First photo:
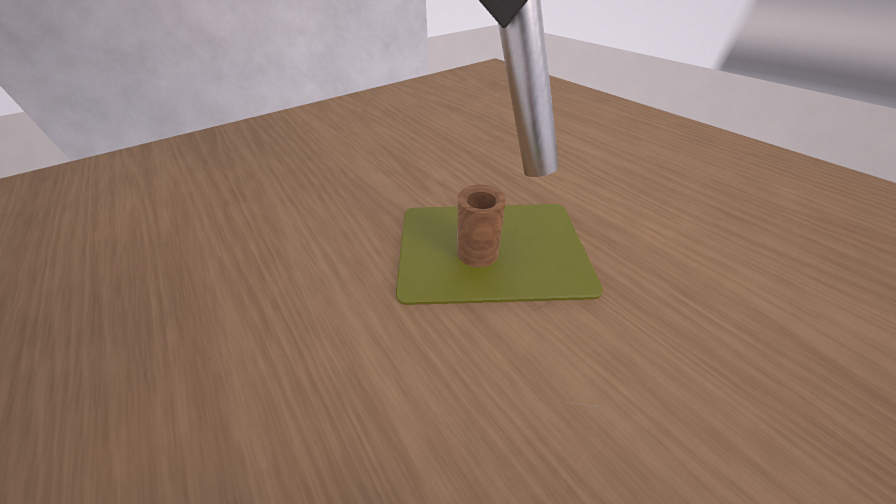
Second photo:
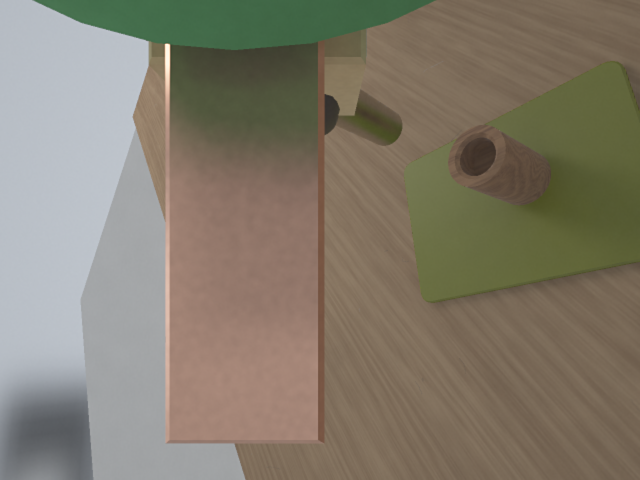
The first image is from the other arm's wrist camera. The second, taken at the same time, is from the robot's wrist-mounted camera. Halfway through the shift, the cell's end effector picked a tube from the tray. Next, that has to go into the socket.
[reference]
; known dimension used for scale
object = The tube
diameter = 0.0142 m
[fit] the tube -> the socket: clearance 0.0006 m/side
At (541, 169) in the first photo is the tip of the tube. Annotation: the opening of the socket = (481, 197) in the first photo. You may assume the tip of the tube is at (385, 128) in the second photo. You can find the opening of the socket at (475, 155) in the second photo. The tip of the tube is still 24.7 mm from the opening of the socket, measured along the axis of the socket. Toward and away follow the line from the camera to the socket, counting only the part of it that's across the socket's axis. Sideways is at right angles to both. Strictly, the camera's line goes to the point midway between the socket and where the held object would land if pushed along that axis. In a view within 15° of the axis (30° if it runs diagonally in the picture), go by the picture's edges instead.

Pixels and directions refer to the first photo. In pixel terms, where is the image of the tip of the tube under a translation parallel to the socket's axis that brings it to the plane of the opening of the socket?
(531, 216)
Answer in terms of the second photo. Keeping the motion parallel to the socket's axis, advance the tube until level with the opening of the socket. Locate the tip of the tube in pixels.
(423, 144)
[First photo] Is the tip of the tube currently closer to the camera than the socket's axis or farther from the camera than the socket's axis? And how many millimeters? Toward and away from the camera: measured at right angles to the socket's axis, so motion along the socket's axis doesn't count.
closer, 10 mm
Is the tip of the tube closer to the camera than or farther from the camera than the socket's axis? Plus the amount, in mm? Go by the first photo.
closer, 10 mm
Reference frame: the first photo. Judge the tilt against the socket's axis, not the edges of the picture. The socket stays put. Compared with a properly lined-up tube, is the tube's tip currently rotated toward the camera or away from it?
The tip is rotated 8° toward the camera.
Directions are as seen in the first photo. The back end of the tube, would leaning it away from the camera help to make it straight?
No
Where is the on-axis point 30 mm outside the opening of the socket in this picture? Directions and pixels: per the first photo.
(485, 141)
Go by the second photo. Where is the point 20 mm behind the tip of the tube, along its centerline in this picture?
(362, 115)
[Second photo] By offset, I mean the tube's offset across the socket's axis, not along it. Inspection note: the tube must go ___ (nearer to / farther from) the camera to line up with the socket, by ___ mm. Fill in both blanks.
Nearer to, 26 mm
